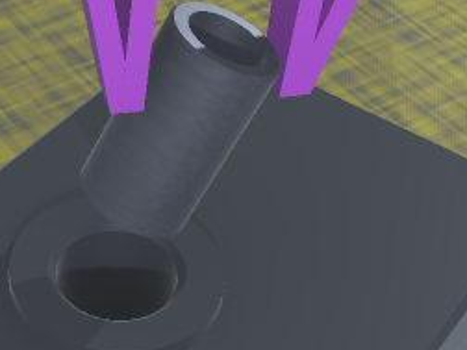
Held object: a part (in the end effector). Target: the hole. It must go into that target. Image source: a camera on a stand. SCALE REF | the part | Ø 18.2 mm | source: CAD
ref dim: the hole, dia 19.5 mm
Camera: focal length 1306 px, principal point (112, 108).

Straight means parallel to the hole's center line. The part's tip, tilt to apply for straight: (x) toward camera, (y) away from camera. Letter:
y

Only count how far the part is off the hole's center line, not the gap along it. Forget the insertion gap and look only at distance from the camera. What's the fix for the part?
Move it toward the camera.

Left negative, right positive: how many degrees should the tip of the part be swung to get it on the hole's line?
20.8°

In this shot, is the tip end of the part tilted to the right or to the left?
It's tilted to the left.

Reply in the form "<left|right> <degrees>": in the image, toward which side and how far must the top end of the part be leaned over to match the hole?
left 20.8

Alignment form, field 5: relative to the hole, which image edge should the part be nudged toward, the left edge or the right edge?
Left edge
